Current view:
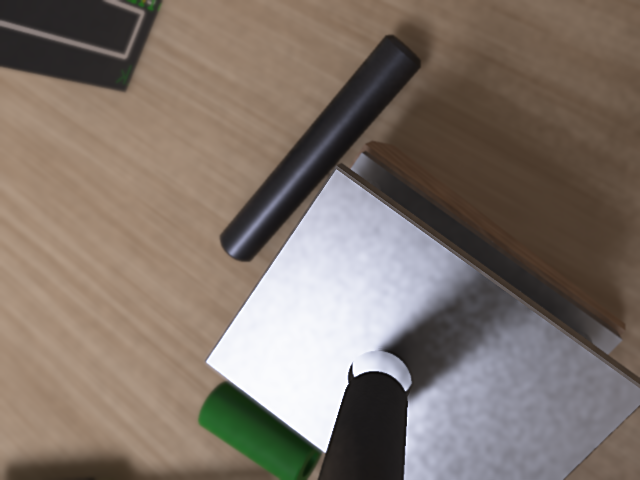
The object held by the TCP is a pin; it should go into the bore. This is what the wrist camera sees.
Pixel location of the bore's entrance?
[379, 380]
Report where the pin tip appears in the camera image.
[375, 399]
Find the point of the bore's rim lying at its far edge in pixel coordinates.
[369, 407]
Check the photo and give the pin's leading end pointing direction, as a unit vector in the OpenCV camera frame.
[0.16, -0.16, 0.97]
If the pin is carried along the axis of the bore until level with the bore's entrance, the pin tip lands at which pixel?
[379, 388]
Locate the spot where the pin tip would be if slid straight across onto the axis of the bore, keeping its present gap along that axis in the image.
[375, 391]
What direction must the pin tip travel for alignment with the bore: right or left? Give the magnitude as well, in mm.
left, 0.5 mm
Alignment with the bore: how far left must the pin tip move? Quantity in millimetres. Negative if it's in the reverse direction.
0.5
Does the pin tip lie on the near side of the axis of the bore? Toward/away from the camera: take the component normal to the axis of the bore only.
no
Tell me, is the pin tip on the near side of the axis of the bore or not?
no
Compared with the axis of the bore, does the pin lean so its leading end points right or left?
left
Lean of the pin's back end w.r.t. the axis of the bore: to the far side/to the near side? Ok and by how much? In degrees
near side, 5 degrees
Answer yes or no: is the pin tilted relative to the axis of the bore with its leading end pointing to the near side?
no
